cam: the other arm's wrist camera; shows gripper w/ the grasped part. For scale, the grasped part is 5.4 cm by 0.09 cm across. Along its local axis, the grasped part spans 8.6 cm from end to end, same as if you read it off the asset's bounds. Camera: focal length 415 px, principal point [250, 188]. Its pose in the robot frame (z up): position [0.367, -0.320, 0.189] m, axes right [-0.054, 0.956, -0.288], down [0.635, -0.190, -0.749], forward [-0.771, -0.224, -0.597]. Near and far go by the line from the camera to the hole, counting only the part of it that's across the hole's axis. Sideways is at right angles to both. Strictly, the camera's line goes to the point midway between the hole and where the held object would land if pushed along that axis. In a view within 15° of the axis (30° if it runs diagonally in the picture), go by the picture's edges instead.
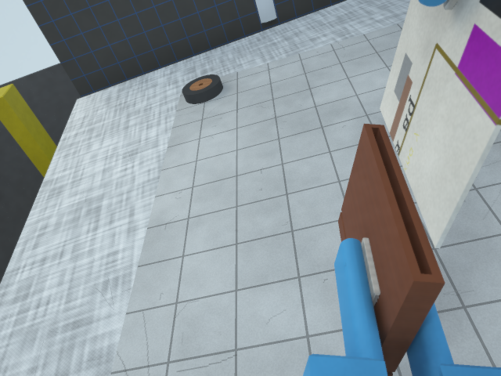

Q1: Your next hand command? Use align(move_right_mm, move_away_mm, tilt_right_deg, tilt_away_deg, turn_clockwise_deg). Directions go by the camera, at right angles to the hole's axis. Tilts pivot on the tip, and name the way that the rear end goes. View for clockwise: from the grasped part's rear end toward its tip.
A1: align(0.0, 0.0, 0, 0, 0)

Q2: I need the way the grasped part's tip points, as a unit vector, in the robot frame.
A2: [0.00, -0.34, -0.94]

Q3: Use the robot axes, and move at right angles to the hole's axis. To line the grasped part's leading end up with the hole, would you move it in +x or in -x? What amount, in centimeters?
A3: 0.00 cm

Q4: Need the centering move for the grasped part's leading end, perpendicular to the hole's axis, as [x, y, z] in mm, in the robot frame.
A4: [0.0, 0.0, 0.0]

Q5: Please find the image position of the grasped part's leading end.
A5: [403, 164]

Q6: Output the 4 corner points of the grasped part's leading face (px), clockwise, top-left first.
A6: [380, 111], [383, 111], [437, 243], [432, 243]

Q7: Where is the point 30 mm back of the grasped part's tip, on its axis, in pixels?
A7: [448, 39]

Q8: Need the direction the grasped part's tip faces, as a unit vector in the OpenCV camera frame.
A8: [-0.06, 0.77, 0.64]

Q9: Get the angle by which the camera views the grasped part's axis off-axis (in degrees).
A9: 57°

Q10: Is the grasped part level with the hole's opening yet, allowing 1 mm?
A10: No

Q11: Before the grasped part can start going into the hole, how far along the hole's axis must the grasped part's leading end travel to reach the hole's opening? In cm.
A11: 0.66 cm

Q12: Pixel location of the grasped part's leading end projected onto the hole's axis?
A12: [403, 164]

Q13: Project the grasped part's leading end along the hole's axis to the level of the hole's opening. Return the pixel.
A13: [395, 185]
